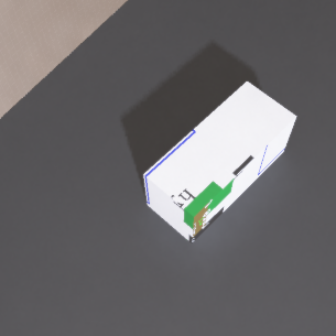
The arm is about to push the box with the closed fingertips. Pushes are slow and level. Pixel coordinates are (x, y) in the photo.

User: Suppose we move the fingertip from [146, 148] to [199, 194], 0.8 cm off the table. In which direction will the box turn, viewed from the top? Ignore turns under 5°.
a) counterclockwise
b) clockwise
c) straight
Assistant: a
